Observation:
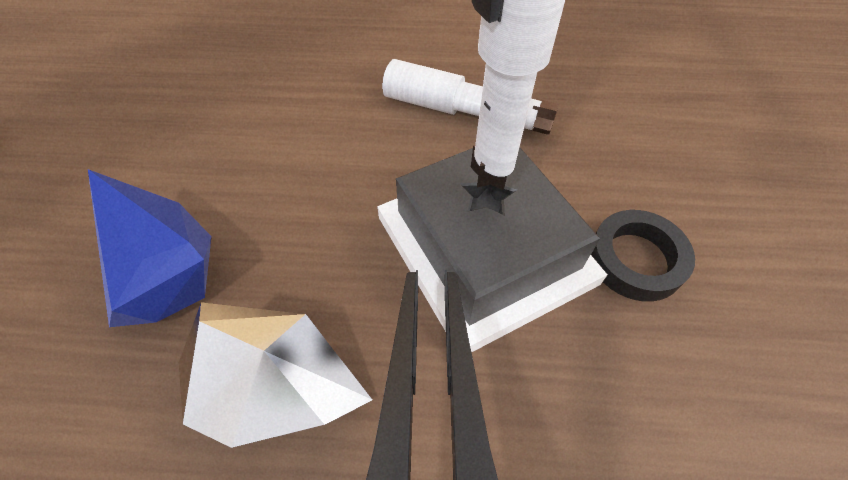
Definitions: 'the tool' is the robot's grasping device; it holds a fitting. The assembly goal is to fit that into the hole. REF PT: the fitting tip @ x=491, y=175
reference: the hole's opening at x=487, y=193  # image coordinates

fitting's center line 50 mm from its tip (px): x=511, y=65
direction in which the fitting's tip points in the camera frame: [0.00, 0.54, 0.84]
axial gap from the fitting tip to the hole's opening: 11.4 mm
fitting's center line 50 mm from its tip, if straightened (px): x=511, y=65
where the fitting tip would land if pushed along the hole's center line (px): x=487, y=193
